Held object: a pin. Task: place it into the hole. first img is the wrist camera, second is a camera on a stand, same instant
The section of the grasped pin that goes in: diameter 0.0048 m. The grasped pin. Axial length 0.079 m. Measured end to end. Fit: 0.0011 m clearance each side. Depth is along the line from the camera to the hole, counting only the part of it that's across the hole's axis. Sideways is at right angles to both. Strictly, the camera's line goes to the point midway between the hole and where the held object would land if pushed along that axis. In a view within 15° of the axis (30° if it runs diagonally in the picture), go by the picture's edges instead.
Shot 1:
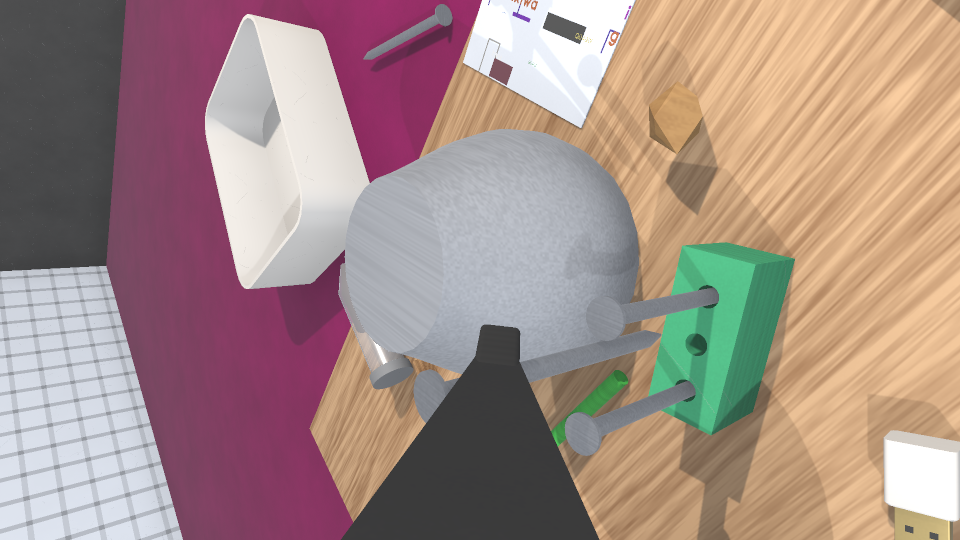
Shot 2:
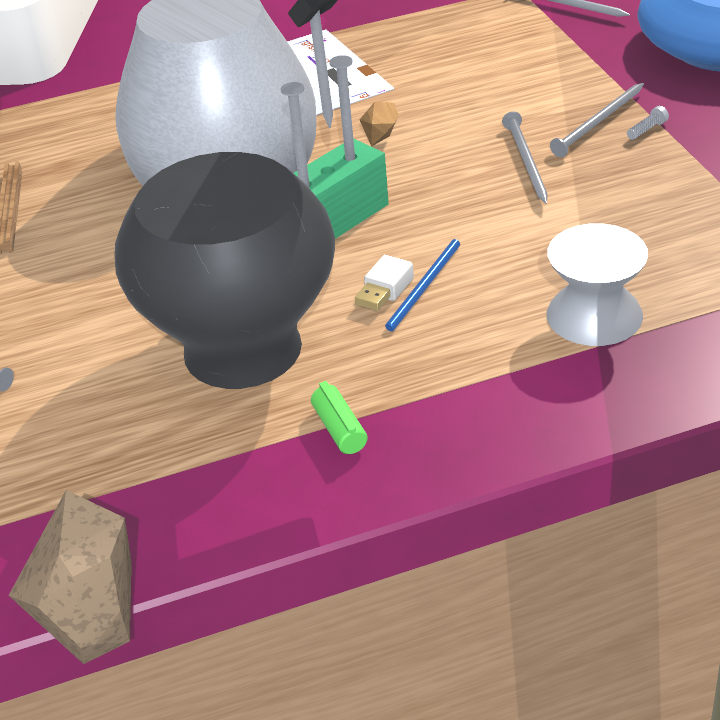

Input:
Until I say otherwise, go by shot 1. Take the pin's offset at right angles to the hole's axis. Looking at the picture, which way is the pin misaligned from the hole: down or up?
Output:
Up
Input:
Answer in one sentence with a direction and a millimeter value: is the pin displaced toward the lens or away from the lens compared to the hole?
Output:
It is displaced 2 mm toward the lens.
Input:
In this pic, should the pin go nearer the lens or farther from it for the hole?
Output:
Farther
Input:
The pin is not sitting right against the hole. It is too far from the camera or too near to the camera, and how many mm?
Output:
Too near to the camera, by 2 mm.
